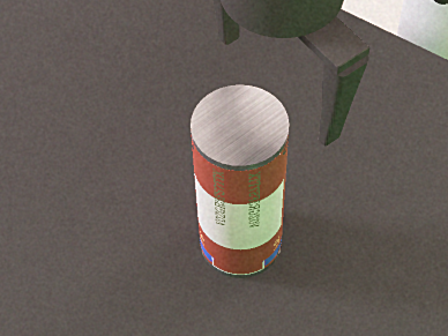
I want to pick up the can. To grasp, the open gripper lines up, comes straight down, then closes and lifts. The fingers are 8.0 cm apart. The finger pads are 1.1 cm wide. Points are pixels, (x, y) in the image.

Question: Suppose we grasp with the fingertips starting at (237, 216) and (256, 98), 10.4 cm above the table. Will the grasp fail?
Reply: No
